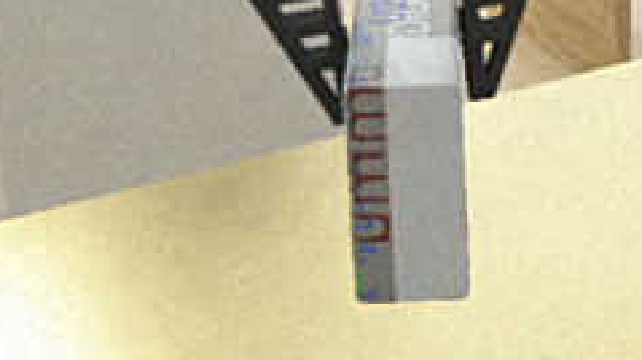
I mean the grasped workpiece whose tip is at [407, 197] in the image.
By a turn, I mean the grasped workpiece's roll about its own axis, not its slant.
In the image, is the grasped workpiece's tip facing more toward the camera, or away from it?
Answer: Toward
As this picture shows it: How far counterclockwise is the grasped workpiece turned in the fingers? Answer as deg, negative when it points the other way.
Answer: -5
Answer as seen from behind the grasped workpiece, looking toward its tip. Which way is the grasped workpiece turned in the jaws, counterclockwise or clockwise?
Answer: Counterclockwise
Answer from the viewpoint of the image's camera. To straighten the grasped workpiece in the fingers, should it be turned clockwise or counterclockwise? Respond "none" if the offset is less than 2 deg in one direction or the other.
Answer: Counterclockwise
